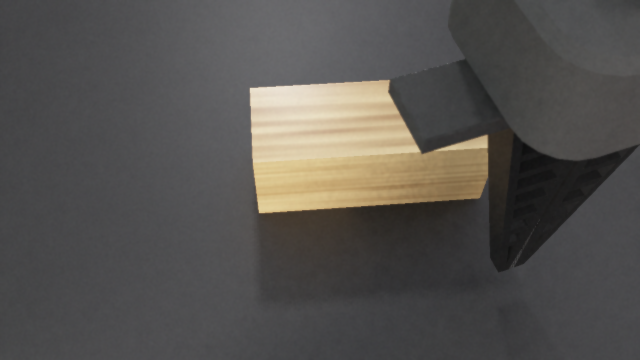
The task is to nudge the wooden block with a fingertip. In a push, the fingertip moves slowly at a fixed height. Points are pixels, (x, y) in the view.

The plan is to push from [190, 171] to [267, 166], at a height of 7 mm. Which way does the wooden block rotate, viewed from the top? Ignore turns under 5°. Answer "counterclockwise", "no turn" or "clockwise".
no turn
